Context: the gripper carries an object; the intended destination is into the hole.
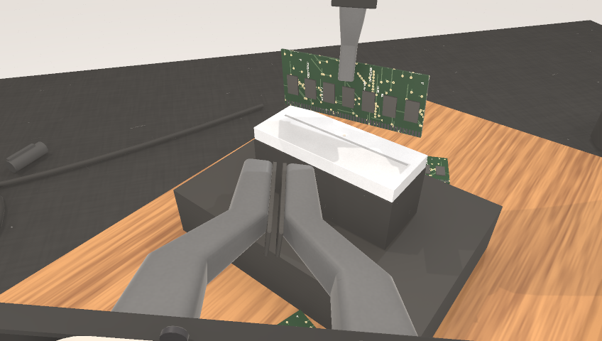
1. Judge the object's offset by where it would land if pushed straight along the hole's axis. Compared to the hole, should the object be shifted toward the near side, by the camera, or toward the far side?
Toward the near side, 3 mm.
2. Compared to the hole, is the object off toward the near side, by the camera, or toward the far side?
Toward the far side, 3 mm.
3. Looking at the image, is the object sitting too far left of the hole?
No
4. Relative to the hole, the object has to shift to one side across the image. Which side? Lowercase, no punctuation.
left
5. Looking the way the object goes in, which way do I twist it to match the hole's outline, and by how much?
Clockwise, 7.1°
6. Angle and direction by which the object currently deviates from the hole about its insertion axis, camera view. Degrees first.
7.1° counterclockwise
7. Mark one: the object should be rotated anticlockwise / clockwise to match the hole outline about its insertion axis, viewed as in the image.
clockwise
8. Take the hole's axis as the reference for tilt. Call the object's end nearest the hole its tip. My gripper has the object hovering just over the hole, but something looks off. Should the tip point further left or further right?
Further left.
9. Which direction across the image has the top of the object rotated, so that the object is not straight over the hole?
Left
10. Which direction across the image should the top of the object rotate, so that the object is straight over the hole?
Right
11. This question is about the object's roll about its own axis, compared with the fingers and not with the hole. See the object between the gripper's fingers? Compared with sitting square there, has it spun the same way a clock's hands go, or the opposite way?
It has spun the same way as a clock's hands, by 24.7°.
